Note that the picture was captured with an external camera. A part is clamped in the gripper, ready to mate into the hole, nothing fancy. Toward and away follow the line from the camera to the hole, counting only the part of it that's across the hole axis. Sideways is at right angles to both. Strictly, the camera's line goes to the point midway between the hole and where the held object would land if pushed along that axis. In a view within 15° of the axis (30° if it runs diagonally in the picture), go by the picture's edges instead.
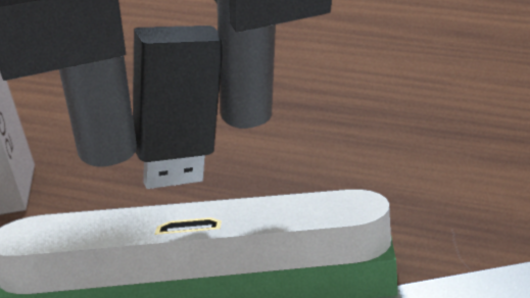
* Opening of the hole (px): [189, 225]
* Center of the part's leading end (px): [172, 180]
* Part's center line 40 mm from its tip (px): [179, 34]
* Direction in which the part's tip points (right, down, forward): [-0.23, 0.78, 0.58]
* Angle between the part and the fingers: 14°
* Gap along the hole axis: 13 mm
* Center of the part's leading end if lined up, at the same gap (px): [180, 178]
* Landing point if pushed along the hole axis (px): [181, 227]
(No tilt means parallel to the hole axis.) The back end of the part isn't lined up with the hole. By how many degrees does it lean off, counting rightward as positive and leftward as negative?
+11°
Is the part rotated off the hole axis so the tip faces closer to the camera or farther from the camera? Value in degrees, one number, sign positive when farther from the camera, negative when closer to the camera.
+12
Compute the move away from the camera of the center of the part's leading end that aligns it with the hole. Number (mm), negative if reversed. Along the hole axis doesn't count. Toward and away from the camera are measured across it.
0
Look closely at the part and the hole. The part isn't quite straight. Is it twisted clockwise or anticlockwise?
anticlockwise
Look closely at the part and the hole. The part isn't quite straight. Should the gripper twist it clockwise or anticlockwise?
clockwise
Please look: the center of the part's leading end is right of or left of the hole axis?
Left
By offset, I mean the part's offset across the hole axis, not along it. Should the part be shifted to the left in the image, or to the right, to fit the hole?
It should be shifted to the right.
